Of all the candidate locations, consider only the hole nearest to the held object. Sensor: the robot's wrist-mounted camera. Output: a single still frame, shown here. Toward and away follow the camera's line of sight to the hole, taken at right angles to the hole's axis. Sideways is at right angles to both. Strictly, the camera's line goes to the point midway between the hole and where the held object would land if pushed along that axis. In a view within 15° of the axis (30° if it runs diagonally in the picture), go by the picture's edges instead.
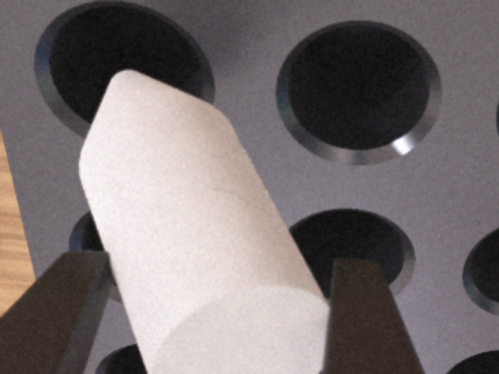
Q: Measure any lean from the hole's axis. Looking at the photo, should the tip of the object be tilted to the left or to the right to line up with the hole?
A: To the right.
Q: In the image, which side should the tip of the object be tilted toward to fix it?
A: Right
